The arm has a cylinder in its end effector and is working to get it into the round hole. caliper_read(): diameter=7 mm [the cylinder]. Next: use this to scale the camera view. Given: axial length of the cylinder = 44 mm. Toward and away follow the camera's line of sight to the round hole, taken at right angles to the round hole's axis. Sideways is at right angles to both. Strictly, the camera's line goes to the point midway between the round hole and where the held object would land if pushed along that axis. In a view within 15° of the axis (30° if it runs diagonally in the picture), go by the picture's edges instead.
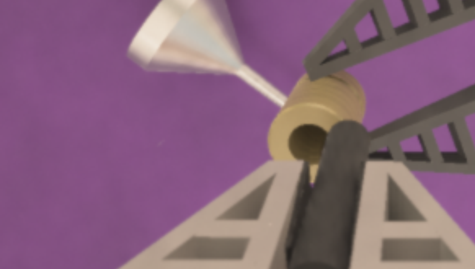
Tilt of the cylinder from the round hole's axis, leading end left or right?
left
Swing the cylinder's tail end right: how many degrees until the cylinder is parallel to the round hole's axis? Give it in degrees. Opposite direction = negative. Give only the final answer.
-2
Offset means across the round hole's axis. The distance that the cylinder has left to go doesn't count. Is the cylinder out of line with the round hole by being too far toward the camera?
Yes
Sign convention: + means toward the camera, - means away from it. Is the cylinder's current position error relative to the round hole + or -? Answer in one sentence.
The error is +.
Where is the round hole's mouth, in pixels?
(310, 144)
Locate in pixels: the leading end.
(348, 139)
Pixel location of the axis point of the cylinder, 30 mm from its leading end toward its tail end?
(329, 229)
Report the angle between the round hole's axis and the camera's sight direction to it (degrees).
23 deg
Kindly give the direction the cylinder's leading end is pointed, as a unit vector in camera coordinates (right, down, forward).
[-0.02, -0.41, 0.91]
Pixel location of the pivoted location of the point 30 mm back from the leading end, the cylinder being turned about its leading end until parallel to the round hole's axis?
(321, 223)
